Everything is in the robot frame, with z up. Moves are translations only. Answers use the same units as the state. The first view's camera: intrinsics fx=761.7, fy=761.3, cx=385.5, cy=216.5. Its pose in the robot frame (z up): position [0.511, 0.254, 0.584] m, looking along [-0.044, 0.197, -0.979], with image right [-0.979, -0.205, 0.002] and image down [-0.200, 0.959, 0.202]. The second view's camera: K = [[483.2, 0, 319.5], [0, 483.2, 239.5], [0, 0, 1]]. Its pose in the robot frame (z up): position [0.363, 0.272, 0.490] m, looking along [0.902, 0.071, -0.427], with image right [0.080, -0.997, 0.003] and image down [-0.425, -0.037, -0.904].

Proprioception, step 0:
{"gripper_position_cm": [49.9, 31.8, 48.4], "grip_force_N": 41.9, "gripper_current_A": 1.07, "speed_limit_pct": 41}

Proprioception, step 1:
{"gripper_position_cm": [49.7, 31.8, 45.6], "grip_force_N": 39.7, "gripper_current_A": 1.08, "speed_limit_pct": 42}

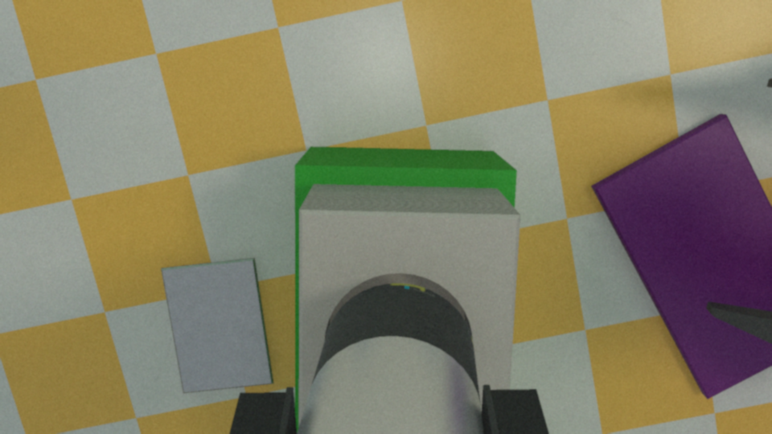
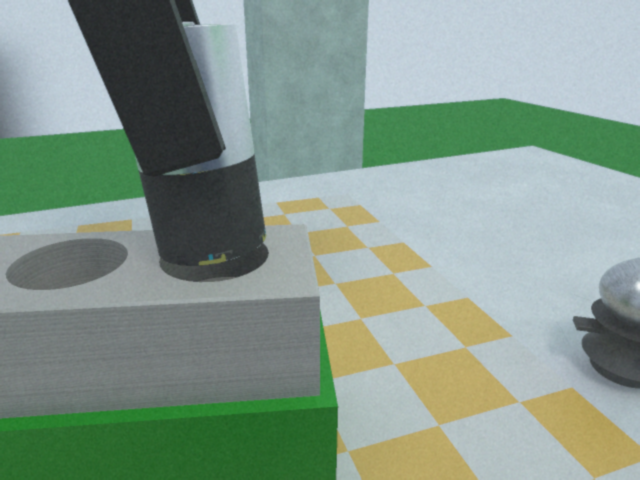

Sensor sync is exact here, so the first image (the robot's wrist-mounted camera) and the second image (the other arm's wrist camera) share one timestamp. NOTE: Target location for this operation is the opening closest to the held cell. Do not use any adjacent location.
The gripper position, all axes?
[49.7, 31.8, 45.6]
